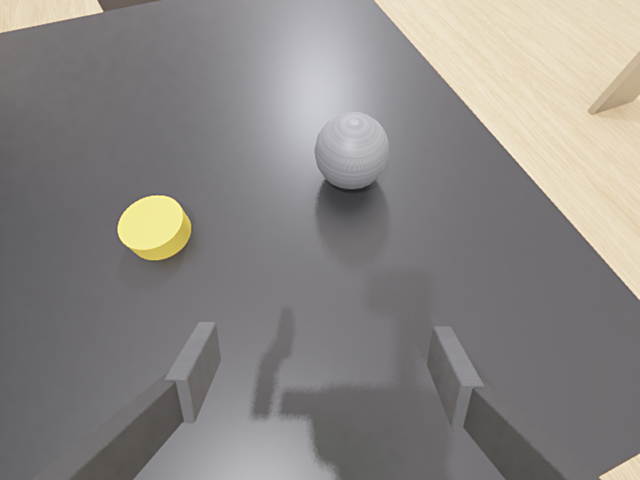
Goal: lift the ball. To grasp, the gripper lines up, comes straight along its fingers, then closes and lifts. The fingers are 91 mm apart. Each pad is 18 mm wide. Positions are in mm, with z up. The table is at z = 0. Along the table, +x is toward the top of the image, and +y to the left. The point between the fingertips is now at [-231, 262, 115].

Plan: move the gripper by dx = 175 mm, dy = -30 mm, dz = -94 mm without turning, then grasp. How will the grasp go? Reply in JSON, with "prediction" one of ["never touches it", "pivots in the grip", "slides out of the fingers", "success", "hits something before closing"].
{"prediction": "success"}
